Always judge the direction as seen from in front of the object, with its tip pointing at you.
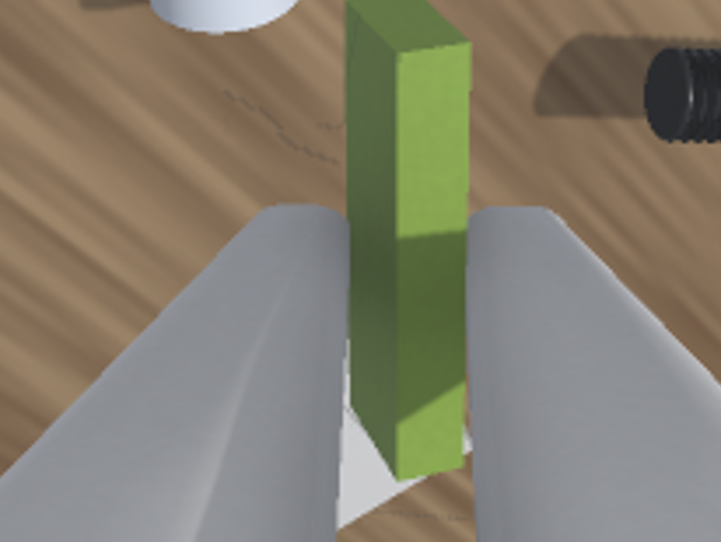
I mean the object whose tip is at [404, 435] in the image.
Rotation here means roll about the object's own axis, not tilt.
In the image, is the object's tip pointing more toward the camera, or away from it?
away
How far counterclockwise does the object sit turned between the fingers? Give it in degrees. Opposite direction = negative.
-21
